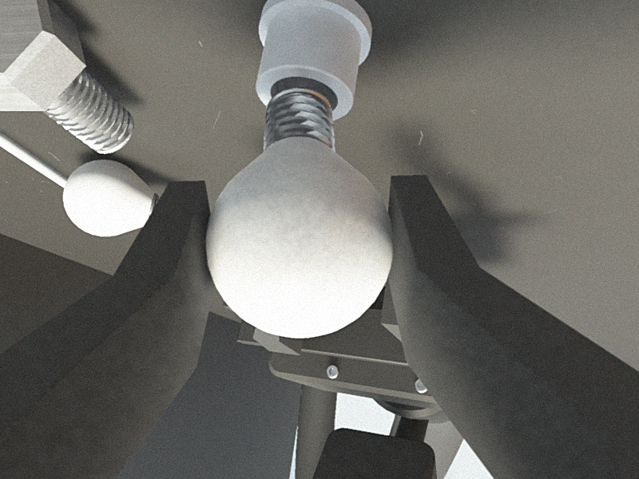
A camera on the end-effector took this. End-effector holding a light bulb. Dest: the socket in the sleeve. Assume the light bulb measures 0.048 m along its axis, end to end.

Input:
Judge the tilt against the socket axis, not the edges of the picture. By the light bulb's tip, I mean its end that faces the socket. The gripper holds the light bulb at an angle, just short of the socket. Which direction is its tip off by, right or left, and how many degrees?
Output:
Left, 7 degrees
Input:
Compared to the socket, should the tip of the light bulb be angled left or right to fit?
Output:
Right.
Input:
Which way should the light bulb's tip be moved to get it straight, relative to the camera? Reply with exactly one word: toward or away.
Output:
toward
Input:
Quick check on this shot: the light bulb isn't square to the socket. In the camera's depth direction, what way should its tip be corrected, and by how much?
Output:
Toward the camera, 17°
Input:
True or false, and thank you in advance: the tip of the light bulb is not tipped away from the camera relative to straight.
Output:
False
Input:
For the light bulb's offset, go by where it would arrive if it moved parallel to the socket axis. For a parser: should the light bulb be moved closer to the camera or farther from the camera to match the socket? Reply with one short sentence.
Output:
It should be moved farther from the camera.
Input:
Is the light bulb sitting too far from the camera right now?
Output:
No
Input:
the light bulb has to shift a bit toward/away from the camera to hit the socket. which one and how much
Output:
away, 4.5 mm
